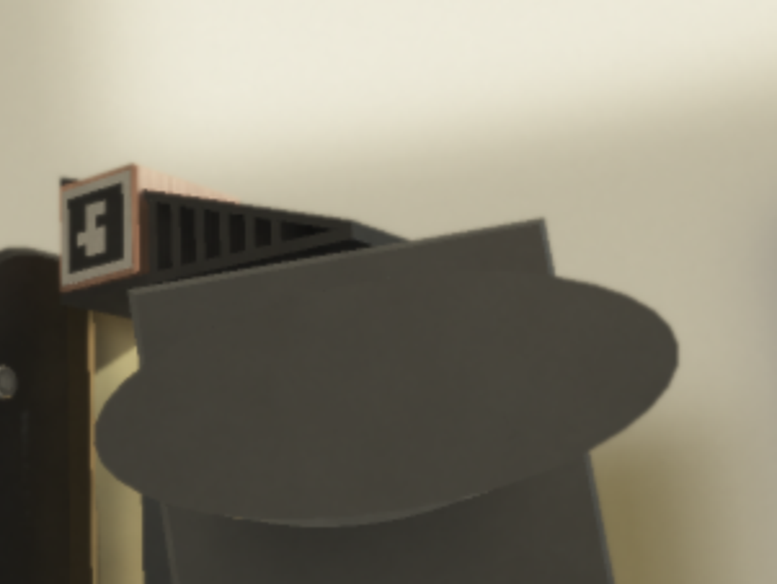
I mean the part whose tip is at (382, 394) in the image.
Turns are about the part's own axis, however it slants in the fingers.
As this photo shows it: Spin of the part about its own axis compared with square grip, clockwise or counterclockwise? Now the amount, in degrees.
counterclockwise, 7°
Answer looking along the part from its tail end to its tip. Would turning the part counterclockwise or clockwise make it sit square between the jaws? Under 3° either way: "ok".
counterclockwise
